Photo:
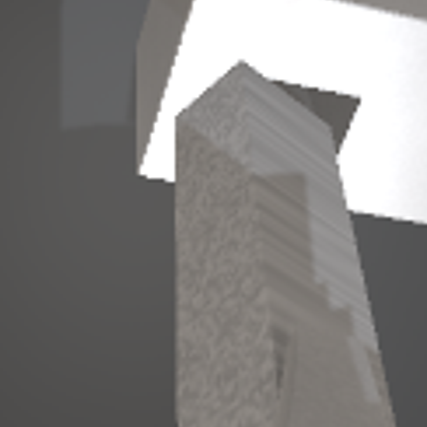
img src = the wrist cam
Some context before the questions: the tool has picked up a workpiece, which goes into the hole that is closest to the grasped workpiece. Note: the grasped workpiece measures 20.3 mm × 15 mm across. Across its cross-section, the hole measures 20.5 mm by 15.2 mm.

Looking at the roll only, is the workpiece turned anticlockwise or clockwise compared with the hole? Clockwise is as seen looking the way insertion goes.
Clockwise
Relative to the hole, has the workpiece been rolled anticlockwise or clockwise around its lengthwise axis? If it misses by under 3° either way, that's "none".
Clockwise
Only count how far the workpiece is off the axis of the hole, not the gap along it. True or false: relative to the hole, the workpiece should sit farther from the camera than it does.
True
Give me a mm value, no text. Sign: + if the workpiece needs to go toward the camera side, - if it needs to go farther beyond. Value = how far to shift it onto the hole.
-2.7
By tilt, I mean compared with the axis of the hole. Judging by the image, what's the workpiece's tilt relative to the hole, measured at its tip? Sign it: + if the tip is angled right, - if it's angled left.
3°
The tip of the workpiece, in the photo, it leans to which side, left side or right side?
right
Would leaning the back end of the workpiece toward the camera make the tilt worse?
No
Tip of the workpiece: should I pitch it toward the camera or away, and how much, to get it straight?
Away, 4°
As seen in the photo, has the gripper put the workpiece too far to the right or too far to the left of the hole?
It has put it too far to the left.
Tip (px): [253, 121]
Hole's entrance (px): [288, 123]
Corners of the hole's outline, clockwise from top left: [241, 72], [362, 97], [331, 171], [214, 150]
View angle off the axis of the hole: 36°
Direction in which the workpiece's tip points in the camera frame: [-0.11, -0.55, 0.83]
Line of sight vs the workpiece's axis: 40°
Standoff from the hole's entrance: 1.1 mm
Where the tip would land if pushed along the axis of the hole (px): [252, 117]
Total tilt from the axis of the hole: 5°
